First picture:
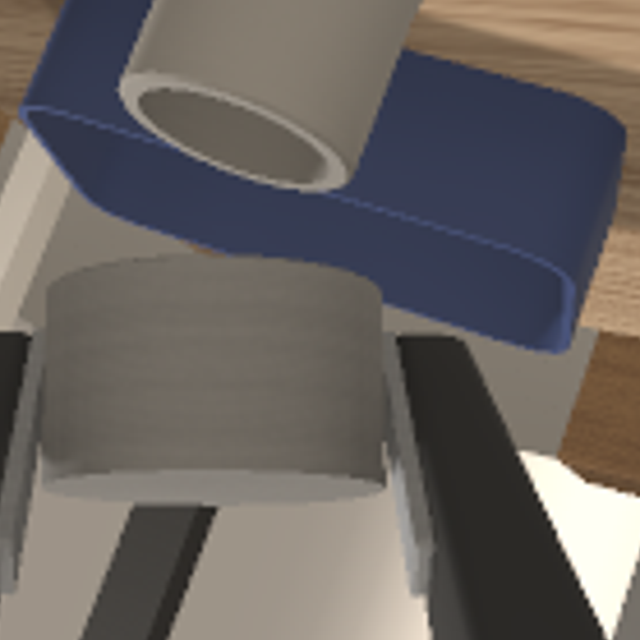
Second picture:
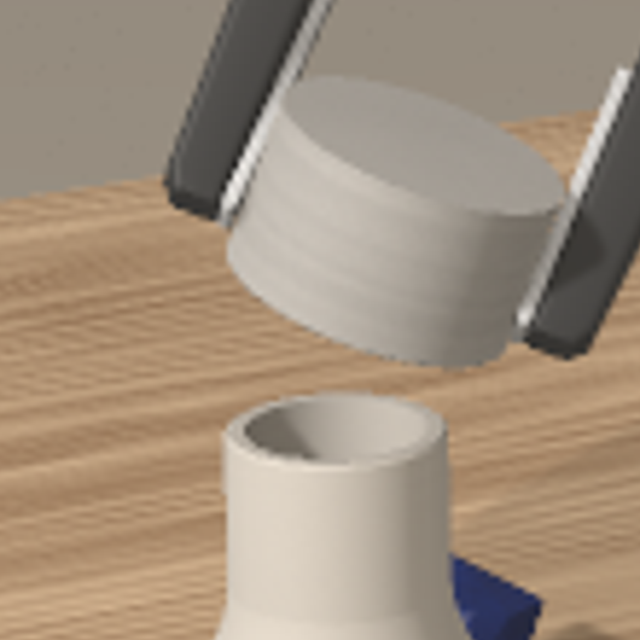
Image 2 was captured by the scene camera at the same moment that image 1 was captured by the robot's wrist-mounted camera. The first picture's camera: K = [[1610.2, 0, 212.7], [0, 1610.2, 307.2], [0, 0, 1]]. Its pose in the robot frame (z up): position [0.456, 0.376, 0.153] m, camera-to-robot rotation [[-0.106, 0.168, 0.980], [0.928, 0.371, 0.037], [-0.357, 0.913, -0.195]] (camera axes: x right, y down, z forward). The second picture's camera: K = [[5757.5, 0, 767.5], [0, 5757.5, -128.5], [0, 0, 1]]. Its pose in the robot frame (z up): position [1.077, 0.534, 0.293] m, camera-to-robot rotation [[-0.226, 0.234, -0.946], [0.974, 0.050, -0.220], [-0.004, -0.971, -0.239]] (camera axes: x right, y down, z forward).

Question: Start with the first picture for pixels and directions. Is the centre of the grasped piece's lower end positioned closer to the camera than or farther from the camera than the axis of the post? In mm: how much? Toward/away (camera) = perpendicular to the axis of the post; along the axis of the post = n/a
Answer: farther, 0.2 mm
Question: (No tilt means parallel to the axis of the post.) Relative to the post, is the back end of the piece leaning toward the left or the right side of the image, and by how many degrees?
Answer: Toward the right side, 20.5 degrees
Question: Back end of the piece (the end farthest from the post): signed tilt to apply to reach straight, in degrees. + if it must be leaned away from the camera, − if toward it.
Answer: 2.2°
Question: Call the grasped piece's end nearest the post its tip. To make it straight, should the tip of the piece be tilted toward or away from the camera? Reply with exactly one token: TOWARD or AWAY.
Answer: TOWARD
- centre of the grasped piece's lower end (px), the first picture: x=214, y=294
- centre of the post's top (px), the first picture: x=233, y=137
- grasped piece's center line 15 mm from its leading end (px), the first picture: x=213, y=475
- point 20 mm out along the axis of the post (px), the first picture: x=146, y=356
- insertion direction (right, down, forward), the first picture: [0.36, -0.91, 0.19]
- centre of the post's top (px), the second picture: x=336, y=428
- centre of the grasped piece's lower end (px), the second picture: x=366, y=298
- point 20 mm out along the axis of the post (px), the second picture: x=331, y=224
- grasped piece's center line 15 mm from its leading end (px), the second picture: x=419, y=155
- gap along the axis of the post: 13.1 mm
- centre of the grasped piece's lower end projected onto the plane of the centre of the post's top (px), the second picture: x=369, y=431
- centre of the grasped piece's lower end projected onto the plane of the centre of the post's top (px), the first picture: x=269, y=153
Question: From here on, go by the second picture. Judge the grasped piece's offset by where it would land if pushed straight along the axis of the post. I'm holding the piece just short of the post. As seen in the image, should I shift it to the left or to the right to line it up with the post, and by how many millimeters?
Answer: To the left, 3.1 mm
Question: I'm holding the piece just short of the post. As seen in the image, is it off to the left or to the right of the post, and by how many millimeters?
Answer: To the right, 3.1 mm
